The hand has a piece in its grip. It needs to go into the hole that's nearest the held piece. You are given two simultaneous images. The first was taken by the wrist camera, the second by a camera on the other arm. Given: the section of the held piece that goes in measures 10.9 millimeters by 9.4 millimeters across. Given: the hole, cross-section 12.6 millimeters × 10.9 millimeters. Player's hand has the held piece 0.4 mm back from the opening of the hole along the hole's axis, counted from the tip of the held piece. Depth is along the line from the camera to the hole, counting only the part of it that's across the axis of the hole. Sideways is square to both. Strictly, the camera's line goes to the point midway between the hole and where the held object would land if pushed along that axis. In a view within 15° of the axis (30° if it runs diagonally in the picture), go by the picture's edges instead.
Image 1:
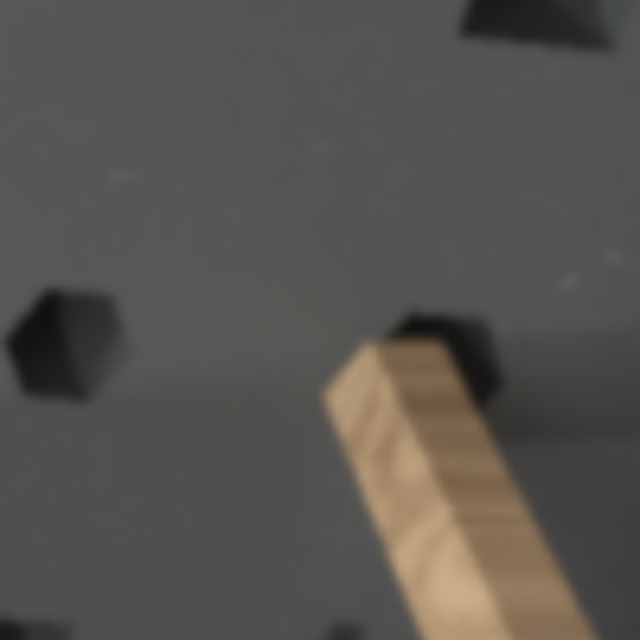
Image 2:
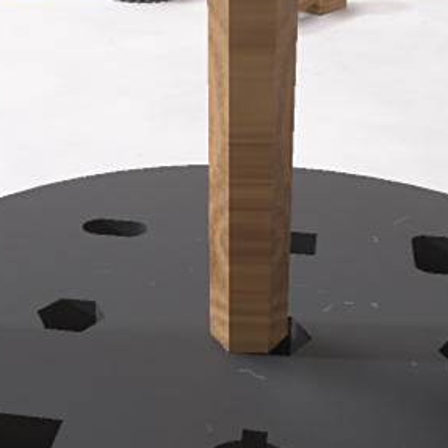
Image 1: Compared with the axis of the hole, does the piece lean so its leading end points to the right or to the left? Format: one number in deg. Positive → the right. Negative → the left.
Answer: 3
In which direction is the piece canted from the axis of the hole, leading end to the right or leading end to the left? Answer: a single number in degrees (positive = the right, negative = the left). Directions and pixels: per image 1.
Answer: 3
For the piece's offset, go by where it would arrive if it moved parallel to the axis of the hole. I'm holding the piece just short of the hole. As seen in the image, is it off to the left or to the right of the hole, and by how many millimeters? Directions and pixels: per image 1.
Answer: To the left, 3.0 mm
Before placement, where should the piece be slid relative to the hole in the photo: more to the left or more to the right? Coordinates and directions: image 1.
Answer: It should be slid more to the right.
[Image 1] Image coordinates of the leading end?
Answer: (391, 395)
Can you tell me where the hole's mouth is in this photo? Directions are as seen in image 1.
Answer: (428, 379)
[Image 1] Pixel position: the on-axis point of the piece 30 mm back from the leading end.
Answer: (487, 601)
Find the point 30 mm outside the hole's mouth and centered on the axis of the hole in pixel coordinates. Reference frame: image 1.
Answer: (551, 570)
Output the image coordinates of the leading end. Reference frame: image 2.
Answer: (248, 334)
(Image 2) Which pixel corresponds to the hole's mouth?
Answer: (268, 334)
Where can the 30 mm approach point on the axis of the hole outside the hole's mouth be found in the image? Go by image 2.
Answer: (281, 137)
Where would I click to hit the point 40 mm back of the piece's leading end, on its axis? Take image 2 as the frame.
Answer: (251, 63)
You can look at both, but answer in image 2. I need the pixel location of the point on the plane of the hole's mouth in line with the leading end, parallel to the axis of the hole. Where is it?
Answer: (248, 337)
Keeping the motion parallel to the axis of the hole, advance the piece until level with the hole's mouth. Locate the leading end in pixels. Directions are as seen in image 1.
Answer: (389, 393)
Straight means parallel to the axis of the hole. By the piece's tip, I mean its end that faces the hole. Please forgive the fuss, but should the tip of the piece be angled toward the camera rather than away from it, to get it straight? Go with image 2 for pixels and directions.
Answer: Yes
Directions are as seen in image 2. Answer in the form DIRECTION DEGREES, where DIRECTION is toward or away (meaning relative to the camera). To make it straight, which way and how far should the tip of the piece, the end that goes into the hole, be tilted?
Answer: toward 2
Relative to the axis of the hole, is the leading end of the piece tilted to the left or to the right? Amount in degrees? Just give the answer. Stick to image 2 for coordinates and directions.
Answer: right, 2 deg
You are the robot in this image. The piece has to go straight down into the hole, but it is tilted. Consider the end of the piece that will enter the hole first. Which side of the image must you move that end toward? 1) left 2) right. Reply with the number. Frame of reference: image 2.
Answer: 1
